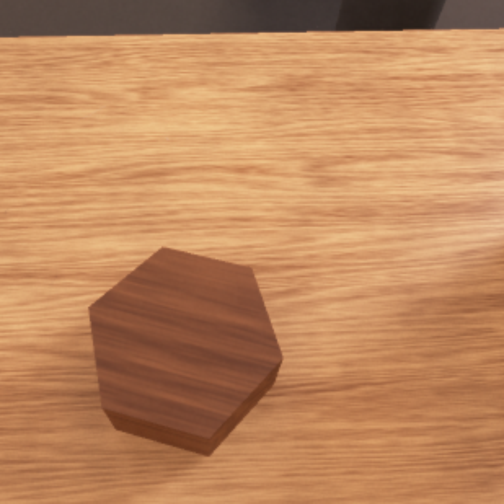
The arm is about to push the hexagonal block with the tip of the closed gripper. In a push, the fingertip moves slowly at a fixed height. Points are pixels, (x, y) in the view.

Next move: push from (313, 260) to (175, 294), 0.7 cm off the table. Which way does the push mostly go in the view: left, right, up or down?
left

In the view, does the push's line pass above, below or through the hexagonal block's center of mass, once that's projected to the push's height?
Above it

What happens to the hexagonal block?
It slides, and turns counterclockwise by about 35° (seen from above).
